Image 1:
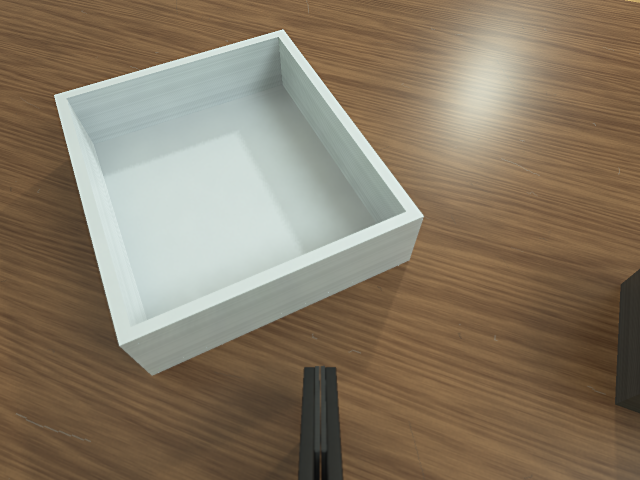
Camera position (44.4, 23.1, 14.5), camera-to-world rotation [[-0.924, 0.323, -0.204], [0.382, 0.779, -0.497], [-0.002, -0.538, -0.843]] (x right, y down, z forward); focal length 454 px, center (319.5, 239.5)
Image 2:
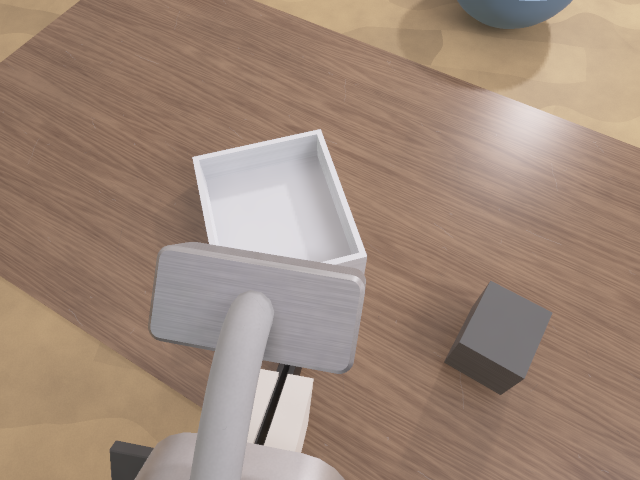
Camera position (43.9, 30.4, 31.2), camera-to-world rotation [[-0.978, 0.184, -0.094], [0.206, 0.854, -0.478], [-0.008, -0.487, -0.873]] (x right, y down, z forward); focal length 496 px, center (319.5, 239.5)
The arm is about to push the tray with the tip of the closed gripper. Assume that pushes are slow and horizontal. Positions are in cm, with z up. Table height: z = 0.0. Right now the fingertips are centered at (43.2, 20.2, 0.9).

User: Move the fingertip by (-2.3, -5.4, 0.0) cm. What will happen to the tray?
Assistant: It slides, and turns counterclockwise by about 15° (seen from above).

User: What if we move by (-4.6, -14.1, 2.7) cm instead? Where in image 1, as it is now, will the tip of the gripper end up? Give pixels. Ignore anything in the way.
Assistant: (292, 16)
